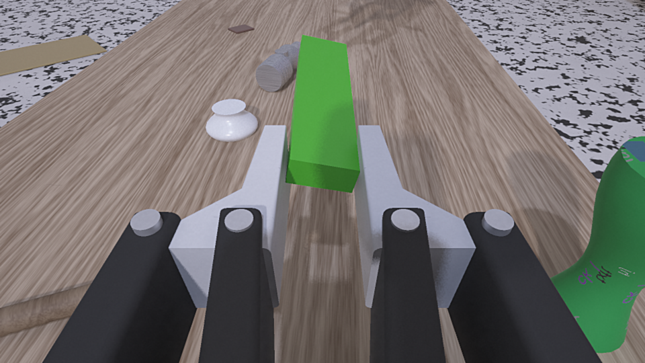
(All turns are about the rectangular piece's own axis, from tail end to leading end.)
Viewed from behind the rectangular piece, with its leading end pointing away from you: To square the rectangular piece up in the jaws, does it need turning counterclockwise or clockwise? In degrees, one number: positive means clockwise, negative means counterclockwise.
-12.3
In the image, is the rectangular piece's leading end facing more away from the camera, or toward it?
away
